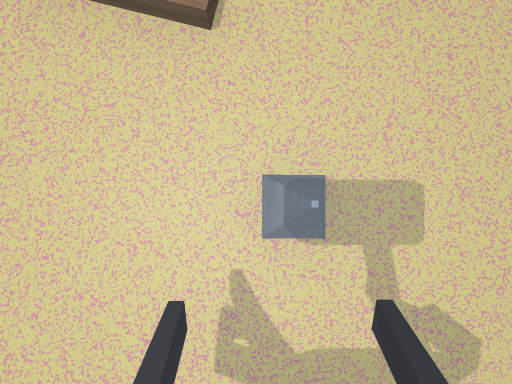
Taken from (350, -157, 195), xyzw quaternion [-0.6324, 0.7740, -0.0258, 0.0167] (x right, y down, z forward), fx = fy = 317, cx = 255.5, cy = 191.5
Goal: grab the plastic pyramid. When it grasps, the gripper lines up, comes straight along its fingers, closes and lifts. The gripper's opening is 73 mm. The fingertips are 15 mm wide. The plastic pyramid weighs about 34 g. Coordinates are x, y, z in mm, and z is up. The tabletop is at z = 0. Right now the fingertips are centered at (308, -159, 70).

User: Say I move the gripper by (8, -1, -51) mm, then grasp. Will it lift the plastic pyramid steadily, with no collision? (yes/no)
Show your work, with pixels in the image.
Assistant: Open fingertips: (204, 271) and (337, 270)
Their height above the table: 19 mm
Way in: clear.
Between the pads: nothing. They close 19 mm to the side of it.
Answer: no

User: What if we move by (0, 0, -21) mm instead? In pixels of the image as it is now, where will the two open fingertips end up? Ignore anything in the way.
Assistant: (195, 301) and (356, 299)
